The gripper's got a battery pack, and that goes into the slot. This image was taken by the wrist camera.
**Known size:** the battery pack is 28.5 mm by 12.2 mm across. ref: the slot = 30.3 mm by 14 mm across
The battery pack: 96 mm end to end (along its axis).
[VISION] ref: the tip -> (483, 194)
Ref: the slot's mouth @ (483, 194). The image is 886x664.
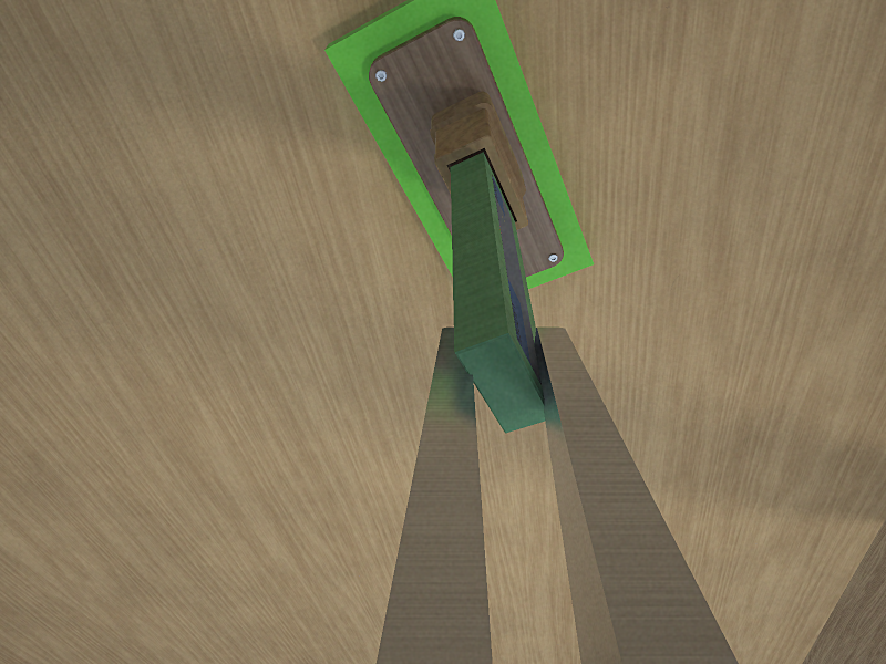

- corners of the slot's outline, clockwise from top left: (446, 165), (484, 147), (517, 221), (482, 236)
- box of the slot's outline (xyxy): [446, 147, 517, 236]
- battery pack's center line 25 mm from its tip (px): (487, 229)
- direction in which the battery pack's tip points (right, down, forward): [0.00, -0.63, 0.78]
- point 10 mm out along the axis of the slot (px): (484, 207)
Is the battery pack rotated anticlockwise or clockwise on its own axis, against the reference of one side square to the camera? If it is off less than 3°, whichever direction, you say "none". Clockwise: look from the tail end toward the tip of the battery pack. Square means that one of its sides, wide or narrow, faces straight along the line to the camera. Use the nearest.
anticlockwise
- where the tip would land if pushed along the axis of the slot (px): (483, 194)
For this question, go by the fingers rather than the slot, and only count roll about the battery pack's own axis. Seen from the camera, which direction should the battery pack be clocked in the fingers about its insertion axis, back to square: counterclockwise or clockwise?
clockwise
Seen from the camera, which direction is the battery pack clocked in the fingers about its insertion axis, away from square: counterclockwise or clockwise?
counterclockwise
